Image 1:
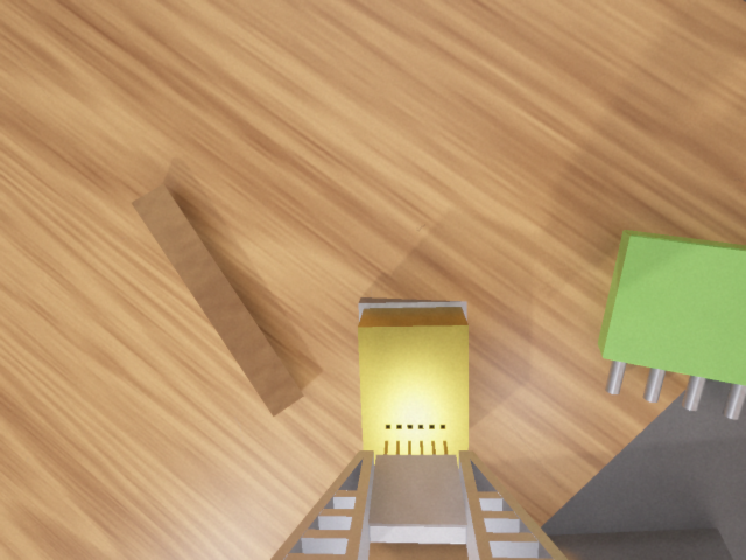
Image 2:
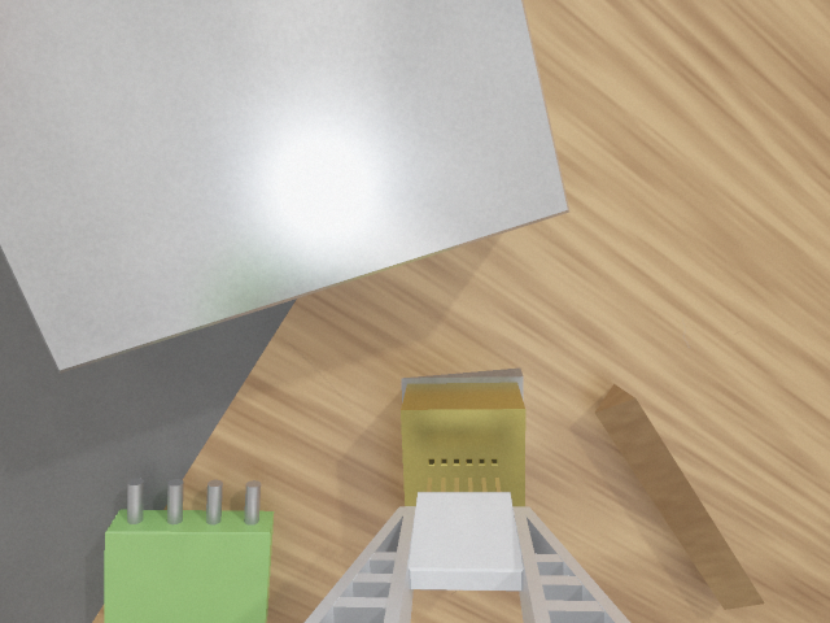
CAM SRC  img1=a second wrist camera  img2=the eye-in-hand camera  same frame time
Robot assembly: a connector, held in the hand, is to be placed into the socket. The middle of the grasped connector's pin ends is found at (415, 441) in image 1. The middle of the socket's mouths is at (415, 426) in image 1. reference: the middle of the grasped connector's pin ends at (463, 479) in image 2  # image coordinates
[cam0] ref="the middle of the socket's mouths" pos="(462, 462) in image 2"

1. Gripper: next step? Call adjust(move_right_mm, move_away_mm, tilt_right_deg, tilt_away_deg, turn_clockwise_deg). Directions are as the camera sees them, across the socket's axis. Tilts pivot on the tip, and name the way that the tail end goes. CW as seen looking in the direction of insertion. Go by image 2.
adjust(0.0, -0.1, 0, 0, 0)
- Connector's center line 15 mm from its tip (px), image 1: (416, 483)
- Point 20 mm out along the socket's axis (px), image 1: (416, 477)
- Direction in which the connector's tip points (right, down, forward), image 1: [0.07, -0.22, 0.97]
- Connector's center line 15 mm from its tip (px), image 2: (464, 524)
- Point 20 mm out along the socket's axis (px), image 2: (464, 517)
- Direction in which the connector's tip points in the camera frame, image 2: [0.07, -0.22, 0.97]
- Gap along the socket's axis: 6.9 mm
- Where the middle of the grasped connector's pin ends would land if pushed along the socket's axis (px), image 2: (463, 462)
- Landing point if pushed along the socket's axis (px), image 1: (415, 426)
